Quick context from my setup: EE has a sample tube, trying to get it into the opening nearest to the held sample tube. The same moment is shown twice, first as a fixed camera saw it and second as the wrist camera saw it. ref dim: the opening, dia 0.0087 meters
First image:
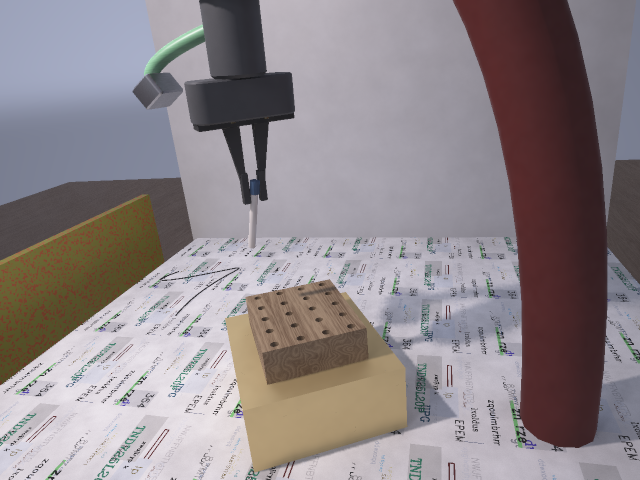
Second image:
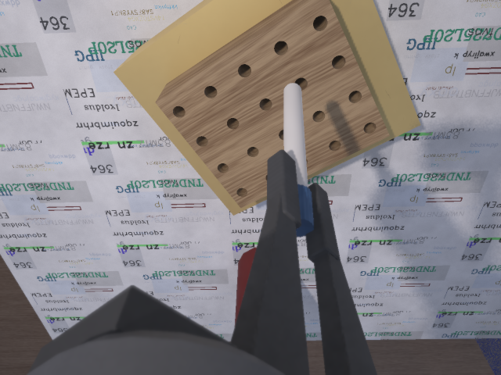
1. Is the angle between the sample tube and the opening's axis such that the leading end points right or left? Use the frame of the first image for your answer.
left
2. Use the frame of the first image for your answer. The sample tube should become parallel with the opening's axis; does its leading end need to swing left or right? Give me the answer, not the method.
right
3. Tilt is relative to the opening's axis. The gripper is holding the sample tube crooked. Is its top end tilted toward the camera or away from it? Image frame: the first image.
toward
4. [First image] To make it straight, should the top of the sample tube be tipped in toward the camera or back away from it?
It should be tipped 8 degrees back away from the camera.
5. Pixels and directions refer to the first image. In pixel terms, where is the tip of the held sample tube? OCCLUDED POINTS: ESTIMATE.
[251, 246]
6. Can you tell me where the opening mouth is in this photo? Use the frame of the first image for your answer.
[261, 308]
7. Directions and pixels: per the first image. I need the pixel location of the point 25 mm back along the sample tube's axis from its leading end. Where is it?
[252, 226]
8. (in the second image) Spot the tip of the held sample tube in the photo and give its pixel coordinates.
[292, 90]
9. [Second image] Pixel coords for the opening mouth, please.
[281, 48]
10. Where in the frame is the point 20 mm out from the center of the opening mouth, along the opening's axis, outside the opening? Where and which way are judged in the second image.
[283, 56]
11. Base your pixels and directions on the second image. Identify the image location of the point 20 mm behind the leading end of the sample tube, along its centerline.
[293, 116]
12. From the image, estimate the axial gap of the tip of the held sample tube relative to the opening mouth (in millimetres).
76.4
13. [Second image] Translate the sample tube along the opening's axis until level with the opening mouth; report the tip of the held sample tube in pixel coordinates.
[282, 47]
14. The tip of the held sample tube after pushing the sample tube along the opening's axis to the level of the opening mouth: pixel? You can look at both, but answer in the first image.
[261, 307]
